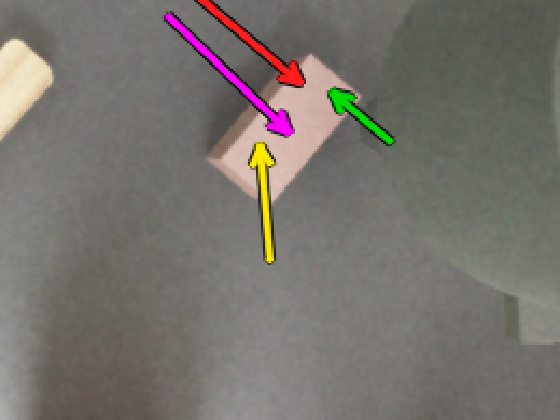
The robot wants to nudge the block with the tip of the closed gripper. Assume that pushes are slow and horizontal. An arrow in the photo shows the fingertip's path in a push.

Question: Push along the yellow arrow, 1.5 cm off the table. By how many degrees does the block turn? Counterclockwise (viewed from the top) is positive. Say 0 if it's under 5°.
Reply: -23
